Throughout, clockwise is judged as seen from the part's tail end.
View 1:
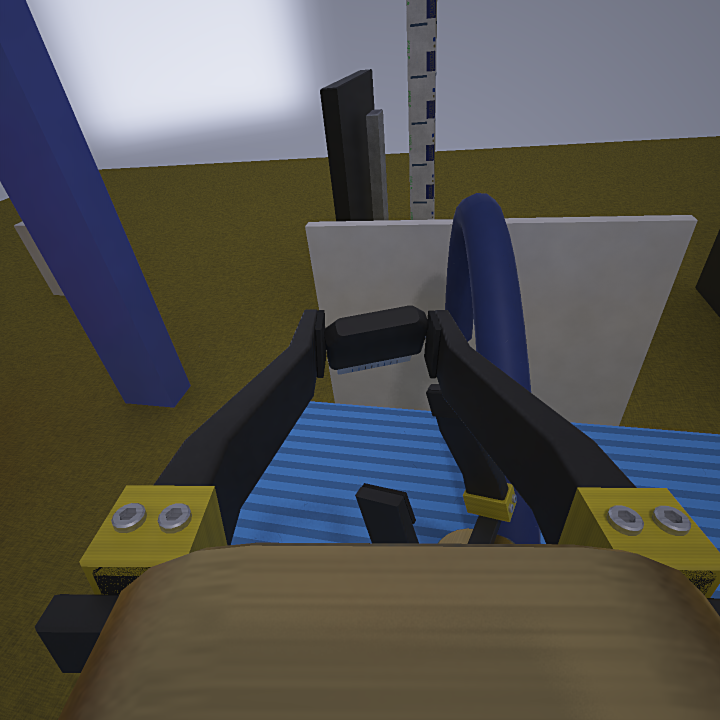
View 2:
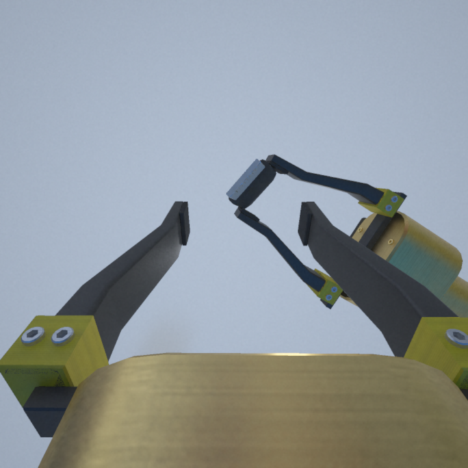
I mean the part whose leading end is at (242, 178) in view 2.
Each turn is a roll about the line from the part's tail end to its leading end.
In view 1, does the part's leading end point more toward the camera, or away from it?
Away

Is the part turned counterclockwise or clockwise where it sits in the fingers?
Counterclockwise

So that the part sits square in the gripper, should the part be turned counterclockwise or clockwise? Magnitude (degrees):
Clockwise, 12 degrees
